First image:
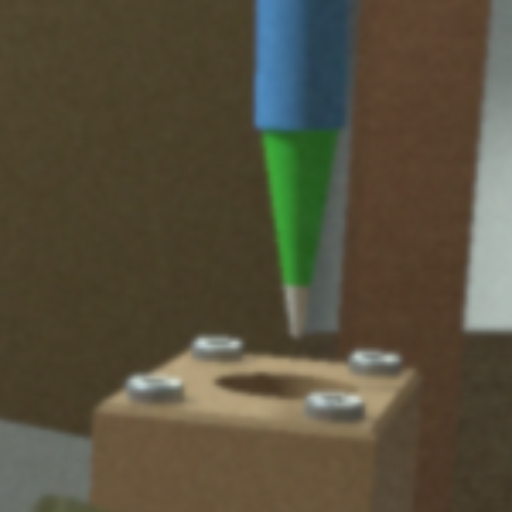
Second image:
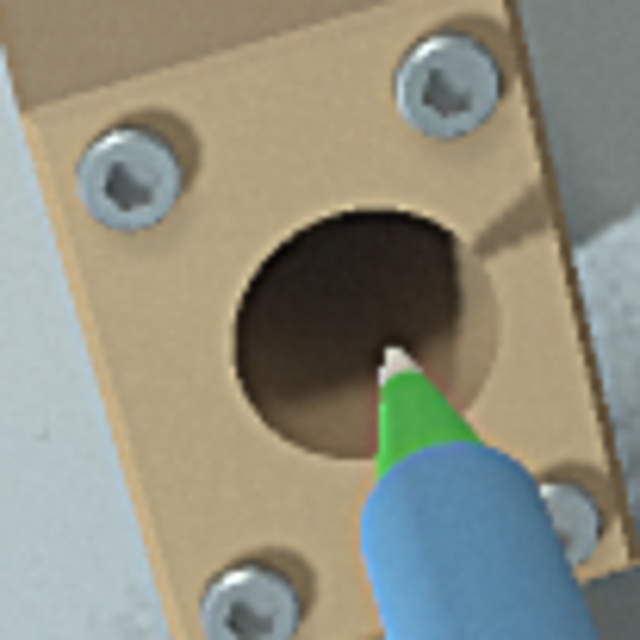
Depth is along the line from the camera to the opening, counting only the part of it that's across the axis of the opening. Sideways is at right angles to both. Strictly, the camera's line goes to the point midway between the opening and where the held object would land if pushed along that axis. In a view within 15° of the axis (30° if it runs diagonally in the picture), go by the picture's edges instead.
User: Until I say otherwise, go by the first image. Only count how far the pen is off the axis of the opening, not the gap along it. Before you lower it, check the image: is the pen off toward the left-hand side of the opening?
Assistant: No
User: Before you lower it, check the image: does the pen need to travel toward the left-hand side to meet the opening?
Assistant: Yes
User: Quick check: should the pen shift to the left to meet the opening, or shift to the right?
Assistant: It should shift to the left.
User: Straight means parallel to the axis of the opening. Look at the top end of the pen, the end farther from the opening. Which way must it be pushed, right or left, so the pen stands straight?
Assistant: Right
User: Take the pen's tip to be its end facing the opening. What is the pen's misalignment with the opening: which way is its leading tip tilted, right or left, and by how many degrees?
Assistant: Right, 3 degrees
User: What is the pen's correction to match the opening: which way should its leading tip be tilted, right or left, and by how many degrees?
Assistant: Left, 3 degrees
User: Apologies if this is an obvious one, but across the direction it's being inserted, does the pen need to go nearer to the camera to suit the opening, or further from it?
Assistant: nearer
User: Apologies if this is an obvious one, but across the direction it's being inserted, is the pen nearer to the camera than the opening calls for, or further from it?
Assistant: further
